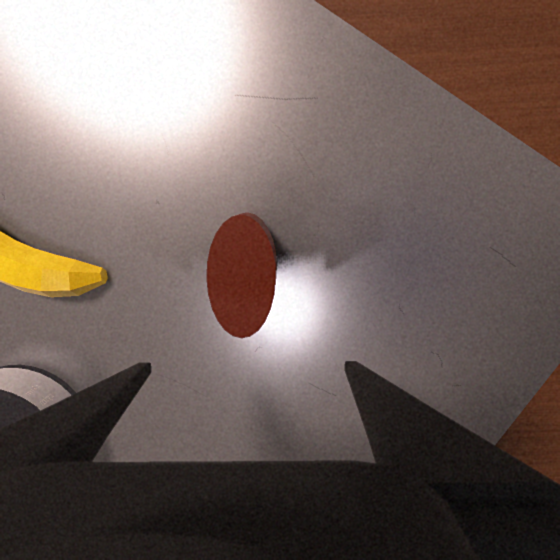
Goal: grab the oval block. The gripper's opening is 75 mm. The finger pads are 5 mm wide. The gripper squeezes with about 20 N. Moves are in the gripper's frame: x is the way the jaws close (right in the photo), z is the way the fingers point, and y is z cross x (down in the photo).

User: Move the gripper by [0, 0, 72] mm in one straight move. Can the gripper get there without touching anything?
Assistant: Yes.
